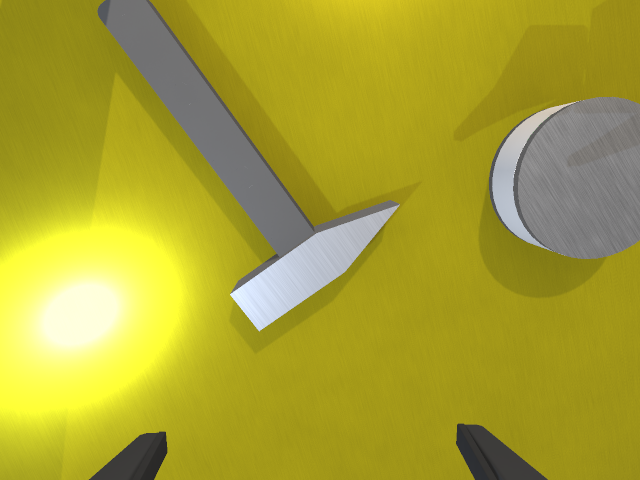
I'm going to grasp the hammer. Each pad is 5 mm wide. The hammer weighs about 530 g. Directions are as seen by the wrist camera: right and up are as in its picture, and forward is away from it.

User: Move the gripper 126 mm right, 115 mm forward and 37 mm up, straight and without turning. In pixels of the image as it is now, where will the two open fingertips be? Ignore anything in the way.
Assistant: (505, 251) and (628, 250)

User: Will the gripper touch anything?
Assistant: No
